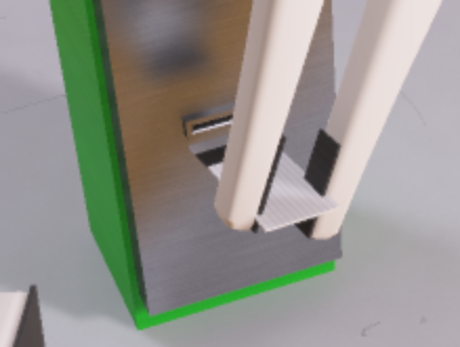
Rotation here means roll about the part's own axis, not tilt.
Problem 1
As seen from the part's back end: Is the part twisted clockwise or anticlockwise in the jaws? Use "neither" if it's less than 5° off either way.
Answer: Anticlockwise
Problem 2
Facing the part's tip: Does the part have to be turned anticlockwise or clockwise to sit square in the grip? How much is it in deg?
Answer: Anticlockwise, 24°
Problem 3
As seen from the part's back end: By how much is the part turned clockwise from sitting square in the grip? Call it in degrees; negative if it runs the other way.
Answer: -24
